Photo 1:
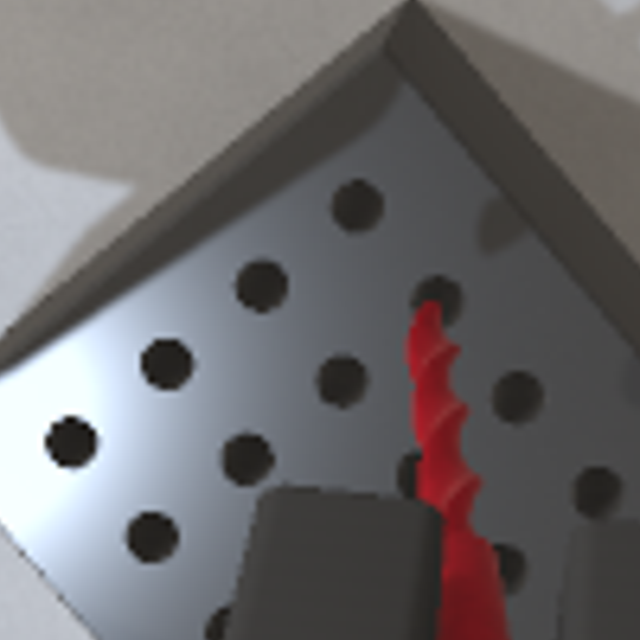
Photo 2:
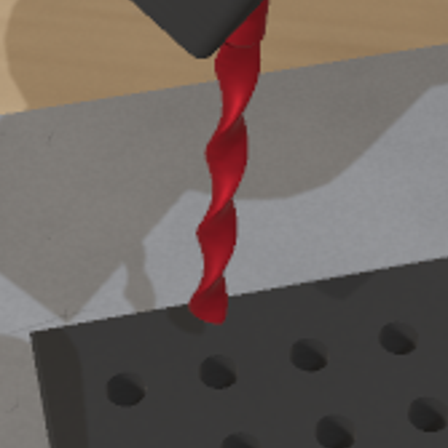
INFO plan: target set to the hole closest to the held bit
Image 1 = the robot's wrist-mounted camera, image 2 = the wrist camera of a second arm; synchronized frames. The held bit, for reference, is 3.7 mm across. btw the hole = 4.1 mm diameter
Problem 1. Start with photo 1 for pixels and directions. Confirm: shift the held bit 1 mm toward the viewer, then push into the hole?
Not yet. That move goes the wrong way. Swing the held bit's rear end 8 degrees to the left, pivoting on its leading end. Shift the held bit 1 mm away from the viewer. Then slide it straight in.
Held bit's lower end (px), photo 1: (430, 325)
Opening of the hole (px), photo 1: (438, 302)
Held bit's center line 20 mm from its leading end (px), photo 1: (447, 456)
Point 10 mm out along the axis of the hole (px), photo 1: (424, 354)
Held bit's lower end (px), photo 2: (206, 314)
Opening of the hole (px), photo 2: (218, 371)
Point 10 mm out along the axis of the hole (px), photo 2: (219, 312)
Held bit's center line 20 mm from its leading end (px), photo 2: (226, 153)
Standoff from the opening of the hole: 8 mm
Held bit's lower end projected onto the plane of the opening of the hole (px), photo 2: (206, 364)
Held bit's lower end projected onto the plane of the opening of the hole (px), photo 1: (441, 283)
